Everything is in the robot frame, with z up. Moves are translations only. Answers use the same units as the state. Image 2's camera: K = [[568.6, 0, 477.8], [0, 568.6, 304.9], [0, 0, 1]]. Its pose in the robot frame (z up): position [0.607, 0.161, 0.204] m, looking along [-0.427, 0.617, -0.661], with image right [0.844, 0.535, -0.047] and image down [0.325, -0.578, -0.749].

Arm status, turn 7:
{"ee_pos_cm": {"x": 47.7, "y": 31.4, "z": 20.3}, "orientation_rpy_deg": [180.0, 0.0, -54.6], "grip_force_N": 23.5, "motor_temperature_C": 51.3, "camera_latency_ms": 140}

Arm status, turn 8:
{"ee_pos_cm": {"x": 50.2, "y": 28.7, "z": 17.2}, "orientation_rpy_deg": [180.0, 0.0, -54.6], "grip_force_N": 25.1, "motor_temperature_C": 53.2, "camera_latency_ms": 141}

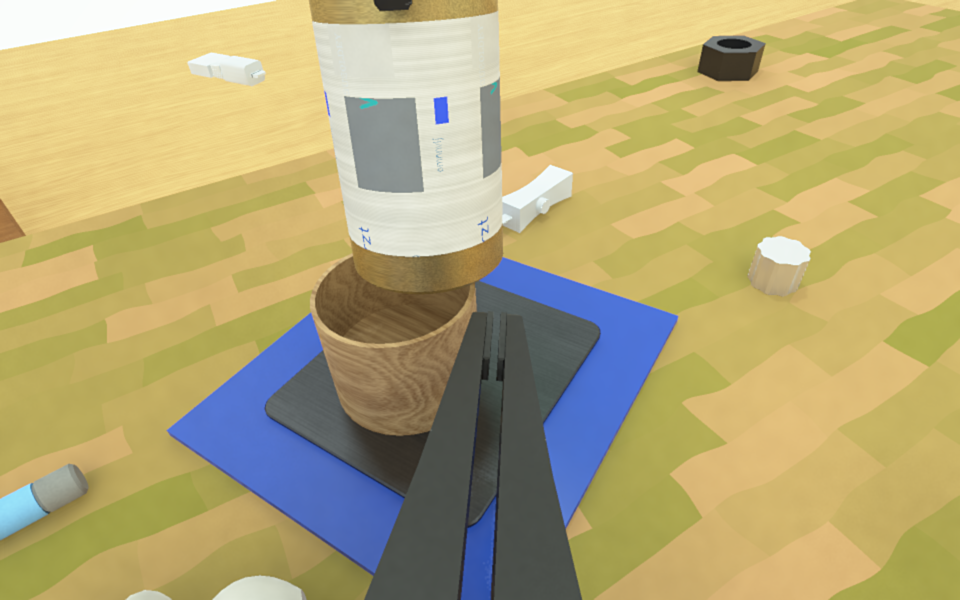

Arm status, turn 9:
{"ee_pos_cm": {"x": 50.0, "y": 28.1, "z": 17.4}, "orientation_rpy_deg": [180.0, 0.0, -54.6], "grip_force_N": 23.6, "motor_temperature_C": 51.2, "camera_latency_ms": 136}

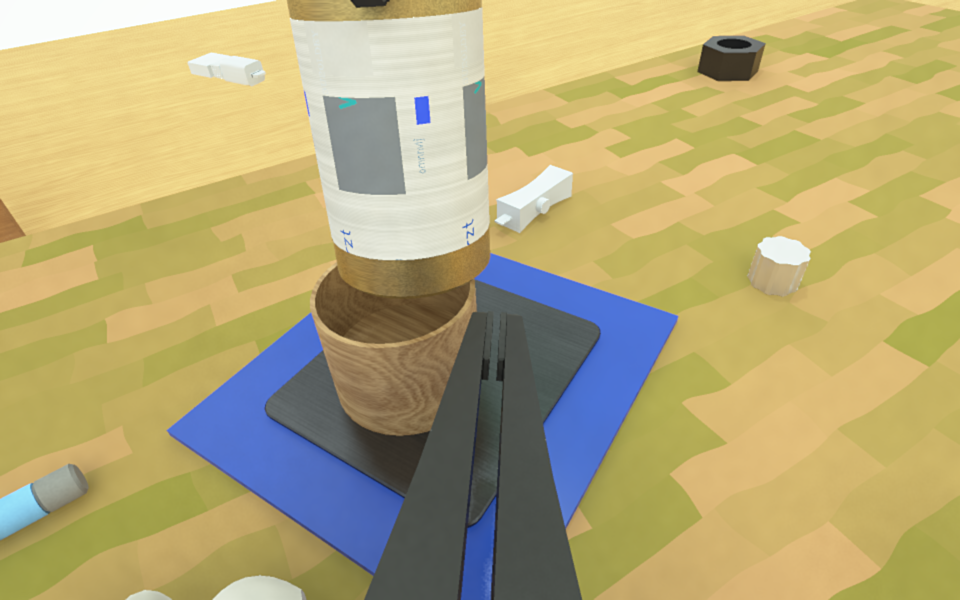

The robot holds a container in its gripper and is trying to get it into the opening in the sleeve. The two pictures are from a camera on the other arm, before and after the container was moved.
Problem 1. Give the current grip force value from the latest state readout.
23.6 N
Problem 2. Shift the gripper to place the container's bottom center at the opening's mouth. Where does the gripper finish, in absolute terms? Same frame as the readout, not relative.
{"x": 49.7, "y": 27.3, "z": 16.8}
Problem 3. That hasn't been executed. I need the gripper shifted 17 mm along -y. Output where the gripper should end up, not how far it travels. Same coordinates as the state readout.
{"x": 50.0, "y": 26.4, "z": 17.4}
